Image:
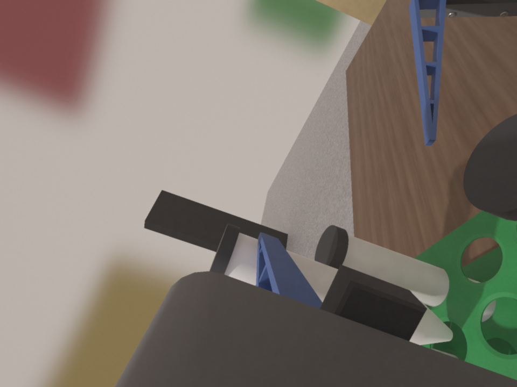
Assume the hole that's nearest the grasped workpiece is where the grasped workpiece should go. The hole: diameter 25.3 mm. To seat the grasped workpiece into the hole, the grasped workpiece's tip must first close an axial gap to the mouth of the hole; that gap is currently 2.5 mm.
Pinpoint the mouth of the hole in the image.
(445, 344)
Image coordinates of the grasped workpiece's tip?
(448, 335)
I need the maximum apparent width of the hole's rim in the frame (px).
51 px
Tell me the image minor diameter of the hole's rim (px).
37 px
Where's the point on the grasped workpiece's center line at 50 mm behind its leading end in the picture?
(363, 303)
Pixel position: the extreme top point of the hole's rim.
(449, 321)
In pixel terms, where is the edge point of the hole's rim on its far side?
(428, 339)
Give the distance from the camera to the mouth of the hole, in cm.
21.1 cm
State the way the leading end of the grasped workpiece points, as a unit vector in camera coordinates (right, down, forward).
[0.93, 0.36, 0.07]
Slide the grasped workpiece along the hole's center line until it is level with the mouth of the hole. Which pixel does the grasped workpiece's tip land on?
(452, 336)
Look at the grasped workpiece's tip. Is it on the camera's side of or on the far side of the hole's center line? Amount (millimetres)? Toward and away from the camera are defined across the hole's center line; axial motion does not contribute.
Camera's side, 3 mm
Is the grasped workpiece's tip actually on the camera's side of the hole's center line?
Yes
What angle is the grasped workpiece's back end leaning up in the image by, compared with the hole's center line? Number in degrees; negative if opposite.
2
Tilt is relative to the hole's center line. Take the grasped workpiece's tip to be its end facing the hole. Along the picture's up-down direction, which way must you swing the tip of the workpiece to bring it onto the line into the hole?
Upward
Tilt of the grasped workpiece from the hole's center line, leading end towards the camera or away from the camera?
Towards
